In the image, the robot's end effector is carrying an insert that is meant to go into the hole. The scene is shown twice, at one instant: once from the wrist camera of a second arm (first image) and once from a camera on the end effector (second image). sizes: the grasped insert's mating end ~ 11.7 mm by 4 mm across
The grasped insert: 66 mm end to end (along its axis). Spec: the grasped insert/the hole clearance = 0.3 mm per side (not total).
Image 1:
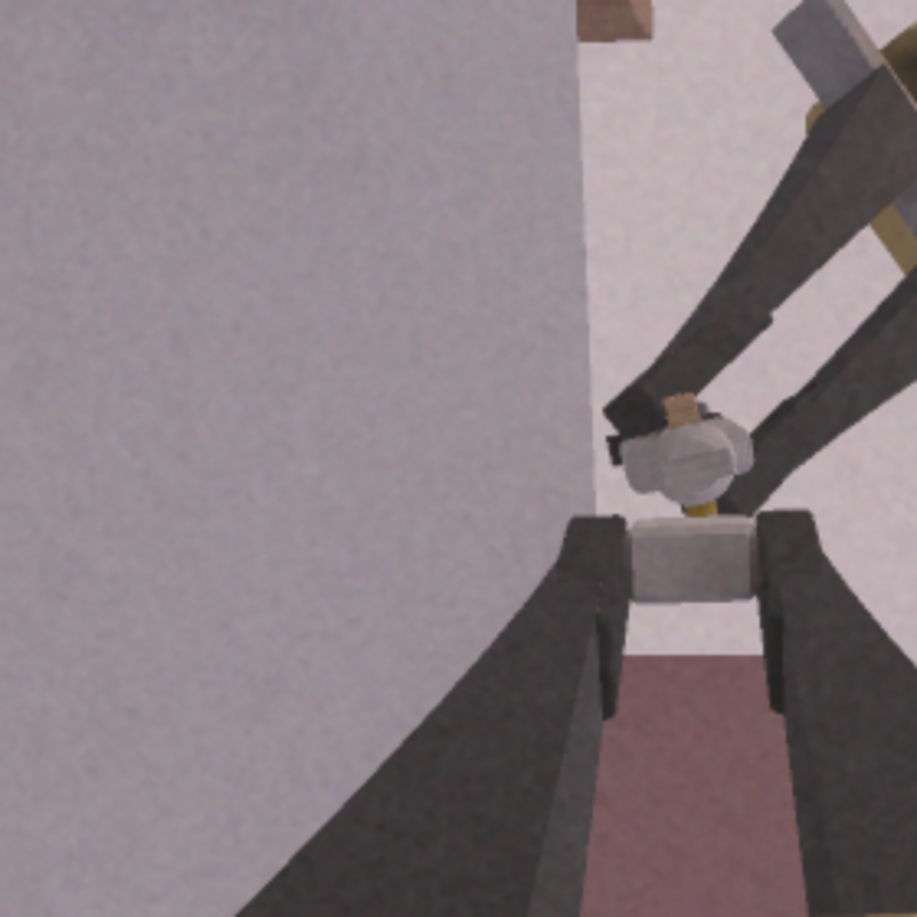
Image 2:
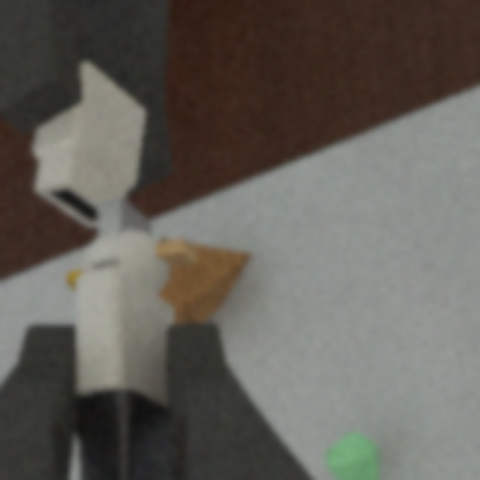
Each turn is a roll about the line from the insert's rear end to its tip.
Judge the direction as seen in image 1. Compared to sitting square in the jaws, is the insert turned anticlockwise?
no
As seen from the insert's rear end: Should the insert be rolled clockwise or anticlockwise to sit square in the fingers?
clockwise
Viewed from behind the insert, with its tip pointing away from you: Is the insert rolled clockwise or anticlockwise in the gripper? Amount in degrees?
27° anticlockwise
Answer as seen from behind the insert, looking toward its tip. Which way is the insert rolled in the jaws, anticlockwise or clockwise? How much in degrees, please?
27° anticlockwise
